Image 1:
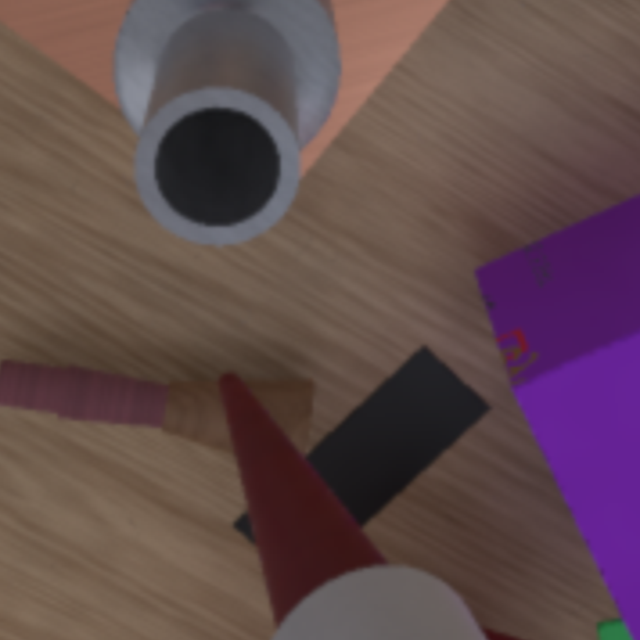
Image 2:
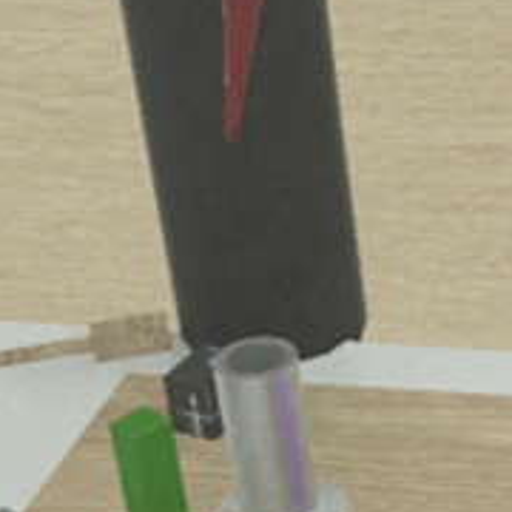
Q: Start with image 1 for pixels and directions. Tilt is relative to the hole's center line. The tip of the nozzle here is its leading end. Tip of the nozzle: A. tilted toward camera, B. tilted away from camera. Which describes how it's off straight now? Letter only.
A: B
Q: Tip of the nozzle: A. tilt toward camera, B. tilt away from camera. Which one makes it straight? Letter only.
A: A
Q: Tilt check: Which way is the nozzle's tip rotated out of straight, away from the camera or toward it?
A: The tip is rotated 2° away from the camera.
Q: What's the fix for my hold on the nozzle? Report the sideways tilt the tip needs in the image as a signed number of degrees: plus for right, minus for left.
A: 13°
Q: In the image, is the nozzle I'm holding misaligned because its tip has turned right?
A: No
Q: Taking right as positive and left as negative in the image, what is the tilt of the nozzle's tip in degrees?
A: -13°
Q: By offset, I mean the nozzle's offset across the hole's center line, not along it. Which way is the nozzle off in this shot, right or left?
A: It's off to the right.
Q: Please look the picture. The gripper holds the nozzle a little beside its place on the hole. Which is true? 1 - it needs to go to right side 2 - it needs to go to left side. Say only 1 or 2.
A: 2
